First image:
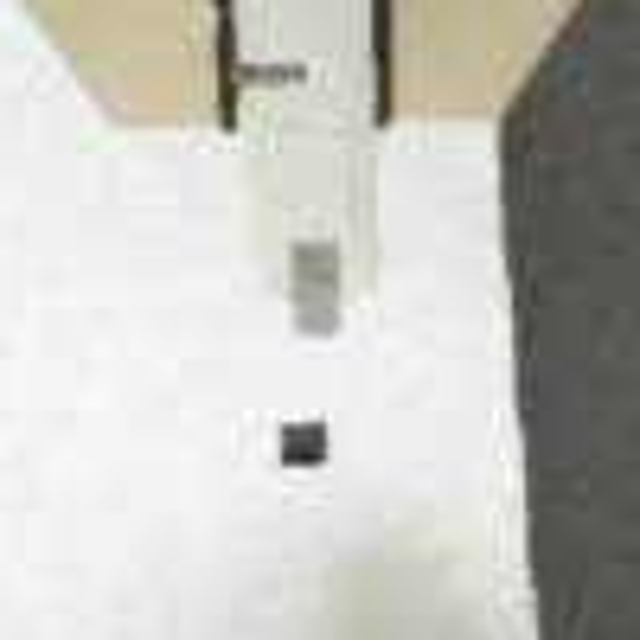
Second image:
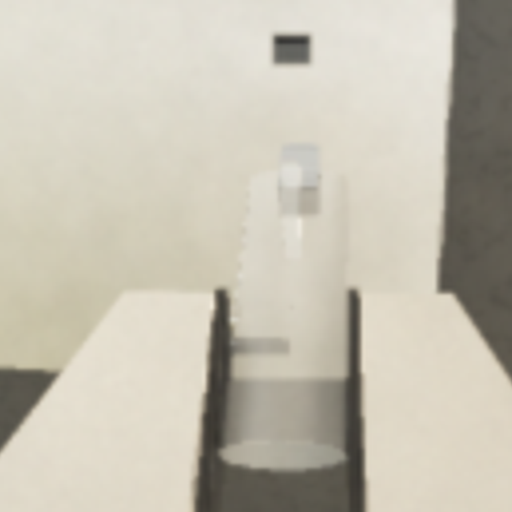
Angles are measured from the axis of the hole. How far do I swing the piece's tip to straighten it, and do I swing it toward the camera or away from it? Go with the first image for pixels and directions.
3°, away from the camera
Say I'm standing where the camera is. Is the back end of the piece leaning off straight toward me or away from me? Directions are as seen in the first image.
Away
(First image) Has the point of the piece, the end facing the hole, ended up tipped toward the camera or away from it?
Toward the camera
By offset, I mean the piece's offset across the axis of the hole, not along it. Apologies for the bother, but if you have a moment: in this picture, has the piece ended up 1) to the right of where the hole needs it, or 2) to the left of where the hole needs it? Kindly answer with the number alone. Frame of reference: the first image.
1
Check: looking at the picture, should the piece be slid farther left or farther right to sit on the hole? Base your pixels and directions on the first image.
Farther left
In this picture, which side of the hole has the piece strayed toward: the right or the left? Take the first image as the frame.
It has strayed toward the right.
